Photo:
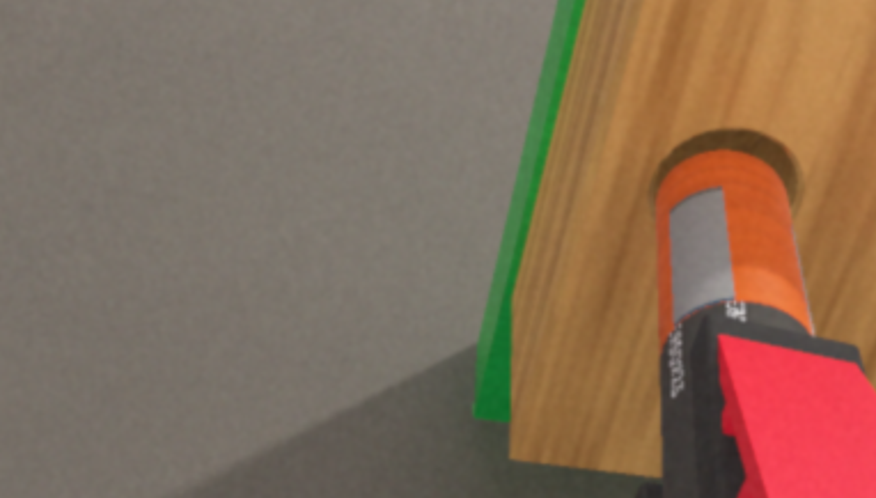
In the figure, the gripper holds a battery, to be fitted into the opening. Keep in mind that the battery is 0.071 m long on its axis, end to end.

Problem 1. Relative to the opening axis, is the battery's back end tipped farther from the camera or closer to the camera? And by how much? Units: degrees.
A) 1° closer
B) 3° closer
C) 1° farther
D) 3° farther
B

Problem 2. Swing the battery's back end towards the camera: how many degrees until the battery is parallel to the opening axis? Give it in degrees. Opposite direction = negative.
-3

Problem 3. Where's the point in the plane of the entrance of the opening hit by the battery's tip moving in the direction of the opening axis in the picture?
x=718, y=192

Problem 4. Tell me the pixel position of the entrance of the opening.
x=726, y=193

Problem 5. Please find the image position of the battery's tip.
x=721, y=205

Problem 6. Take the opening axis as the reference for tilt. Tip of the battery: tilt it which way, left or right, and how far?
4° to the left

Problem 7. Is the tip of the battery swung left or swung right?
It's swung right.

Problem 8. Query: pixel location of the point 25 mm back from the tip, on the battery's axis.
x=732, y=306

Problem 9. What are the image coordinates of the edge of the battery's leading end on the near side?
x=708, y=150

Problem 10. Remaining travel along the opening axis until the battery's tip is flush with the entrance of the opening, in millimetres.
3.5 mm
